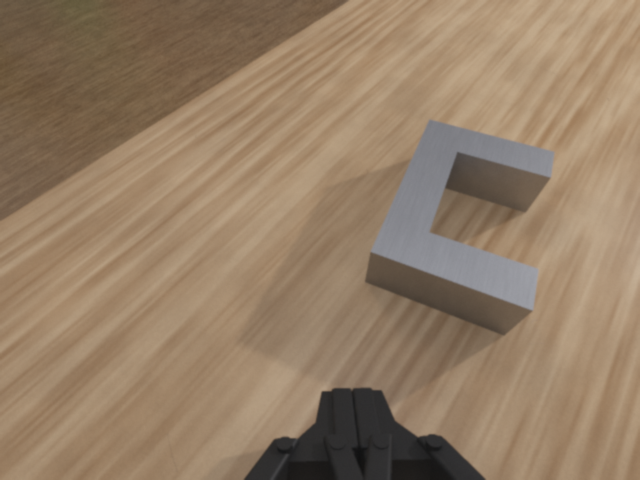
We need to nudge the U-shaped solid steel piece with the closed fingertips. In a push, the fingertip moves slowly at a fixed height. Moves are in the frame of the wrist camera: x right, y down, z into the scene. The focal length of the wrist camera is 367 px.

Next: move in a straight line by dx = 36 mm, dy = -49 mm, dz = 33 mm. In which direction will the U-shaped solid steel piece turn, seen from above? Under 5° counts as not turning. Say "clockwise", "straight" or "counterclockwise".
straight

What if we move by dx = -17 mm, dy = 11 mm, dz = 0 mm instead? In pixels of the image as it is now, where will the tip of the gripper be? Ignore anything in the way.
(302, 433)

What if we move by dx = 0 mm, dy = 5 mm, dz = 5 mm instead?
(350, 411)

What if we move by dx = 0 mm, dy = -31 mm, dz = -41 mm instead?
(366, 351)
